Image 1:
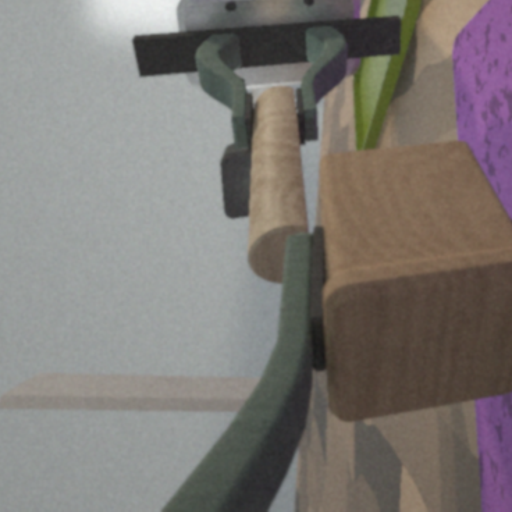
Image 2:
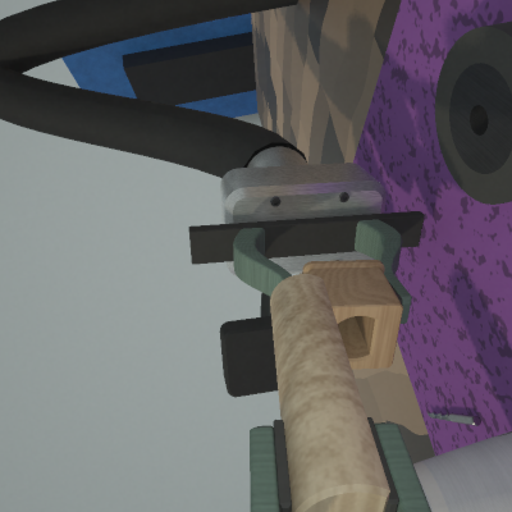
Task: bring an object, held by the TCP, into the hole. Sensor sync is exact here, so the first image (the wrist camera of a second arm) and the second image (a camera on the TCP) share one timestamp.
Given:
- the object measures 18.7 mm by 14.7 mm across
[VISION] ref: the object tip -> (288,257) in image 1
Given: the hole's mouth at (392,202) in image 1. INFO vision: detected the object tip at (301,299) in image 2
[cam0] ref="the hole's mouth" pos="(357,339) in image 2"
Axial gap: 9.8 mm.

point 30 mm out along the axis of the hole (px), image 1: (365,109)
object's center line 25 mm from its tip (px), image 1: (284,180)
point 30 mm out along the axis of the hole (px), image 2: (385,414)
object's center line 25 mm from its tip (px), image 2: (314,360)
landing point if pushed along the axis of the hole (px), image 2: (297,280)
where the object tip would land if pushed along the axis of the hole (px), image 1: (289,299)
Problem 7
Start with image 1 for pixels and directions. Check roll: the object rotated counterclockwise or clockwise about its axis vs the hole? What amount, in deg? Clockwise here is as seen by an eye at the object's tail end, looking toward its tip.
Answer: 3° clockwise
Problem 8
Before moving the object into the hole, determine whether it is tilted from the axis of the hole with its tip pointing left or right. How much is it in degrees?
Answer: 1° right
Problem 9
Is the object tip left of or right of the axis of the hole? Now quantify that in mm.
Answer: 24 mm left
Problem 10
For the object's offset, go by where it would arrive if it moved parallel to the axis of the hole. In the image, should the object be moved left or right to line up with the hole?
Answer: Right
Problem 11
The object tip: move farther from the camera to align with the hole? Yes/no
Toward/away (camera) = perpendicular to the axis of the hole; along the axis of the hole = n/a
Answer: no
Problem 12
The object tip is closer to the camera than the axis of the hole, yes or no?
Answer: no
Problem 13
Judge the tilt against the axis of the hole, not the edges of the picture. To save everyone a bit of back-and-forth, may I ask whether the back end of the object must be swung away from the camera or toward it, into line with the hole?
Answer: Toward
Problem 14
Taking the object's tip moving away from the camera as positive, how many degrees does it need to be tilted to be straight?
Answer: 2°
